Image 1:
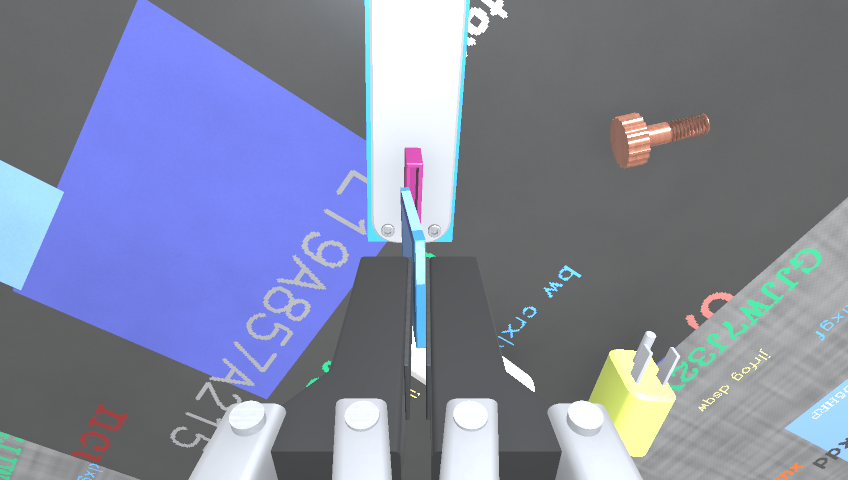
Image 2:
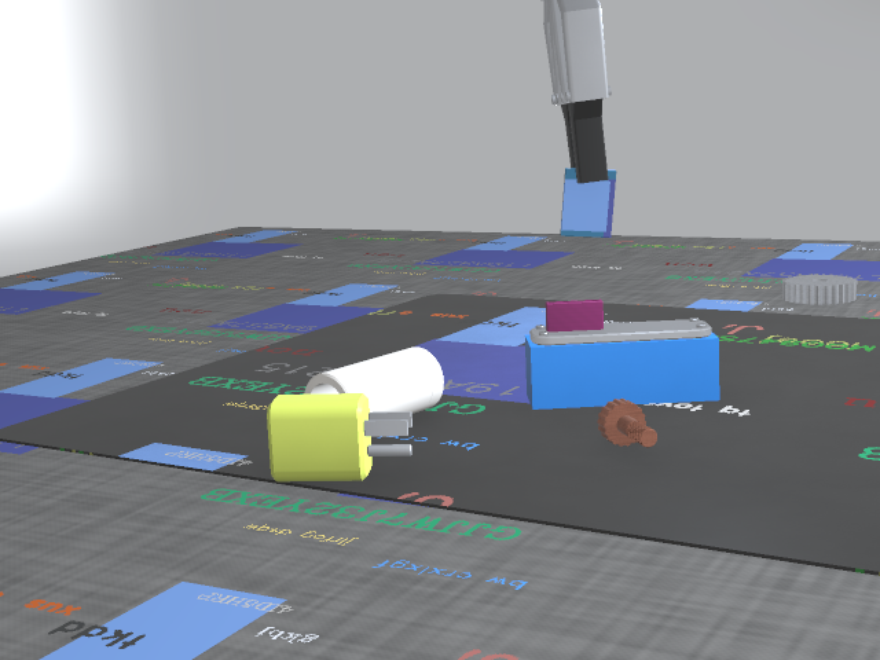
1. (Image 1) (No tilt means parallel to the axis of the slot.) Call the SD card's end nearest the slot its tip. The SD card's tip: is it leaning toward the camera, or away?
away
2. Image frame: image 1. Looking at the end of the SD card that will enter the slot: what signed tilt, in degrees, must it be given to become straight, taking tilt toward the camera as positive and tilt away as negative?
5°
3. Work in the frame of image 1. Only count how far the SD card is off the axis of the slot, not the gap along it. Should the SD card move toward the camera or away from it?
away
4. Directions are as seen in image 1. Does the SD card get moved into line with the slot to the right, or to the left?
right
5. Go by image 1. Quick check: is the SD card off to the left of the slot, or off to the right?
It's off to the left.
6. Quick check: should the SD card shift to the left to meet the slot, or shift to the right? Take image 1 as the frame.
It should shift to the right.
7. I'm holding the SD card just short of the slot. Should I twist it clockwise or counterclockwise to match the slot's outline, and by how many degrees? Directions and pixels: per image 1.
Clockwise, 2 degrees.
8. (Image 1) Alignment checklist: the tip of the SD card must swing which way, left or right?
right
